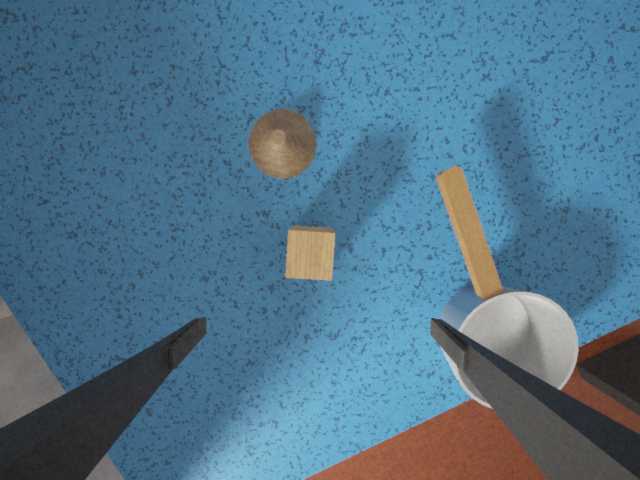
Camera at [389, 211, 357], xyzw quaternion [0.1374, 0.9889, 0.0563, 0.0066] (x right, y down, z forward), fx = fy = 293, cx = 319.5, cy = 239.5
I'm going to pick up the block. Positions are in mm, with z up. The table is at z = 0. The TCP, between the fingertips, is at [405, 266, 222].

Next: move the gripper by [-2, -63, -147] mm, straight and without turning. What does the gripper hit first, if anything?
Nothing

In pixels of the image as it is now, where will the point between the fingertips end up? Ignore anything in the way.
[302, 201]
